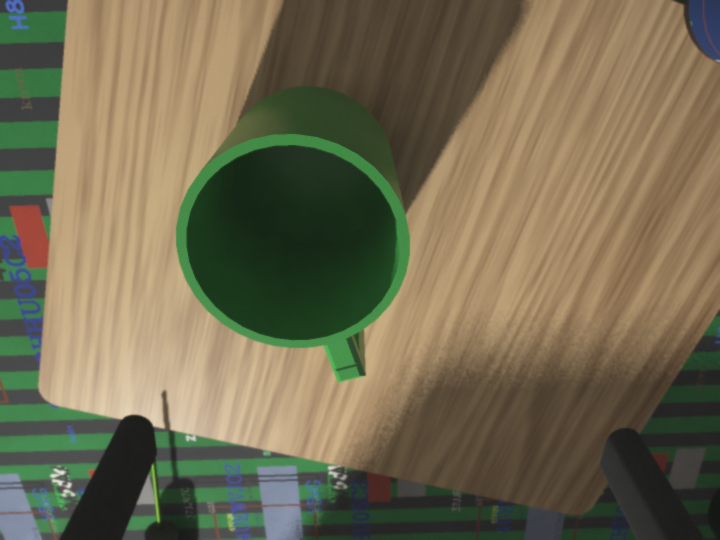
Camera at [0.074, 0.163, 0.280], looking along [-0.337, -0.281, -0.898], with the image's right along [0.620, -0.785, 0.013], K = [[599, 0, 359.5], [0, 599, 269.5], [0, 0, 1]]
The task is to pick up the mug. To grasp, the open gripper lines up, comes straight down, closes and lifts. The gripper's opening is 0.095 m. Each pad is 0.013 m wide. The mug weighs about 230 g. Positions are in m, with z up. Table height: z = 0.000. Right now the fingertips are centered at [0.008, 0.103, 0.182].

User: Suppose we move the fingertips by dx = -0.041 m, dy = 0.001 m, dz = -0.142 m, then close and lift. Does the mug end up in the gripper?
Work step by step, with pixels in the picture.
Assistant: Open fingertips: [201, 274] and [413, 282]
Their height above the table: 0.040 m
Way in: clear.
The fingers overlap it by 0.052 m from their tips.
Width at the pads: 0.041 m
Once gripped, the pads press on it head-on.
Weight: about 230 g
Center of mass: [309, 211], 0.030 m horizontally from the middle of where it's gripped
The pads can hold that.
Answer: Yes

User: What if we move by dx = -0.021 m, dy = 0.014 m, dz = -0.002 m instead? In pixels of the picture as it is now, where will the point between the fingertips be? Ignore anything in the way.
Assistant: [274, 466]

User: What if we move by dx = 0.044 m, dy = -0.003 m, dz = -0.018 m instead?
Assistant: [517, 268]

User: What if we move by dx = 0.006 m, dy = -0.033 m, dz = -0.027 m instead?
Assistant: [488, 418]
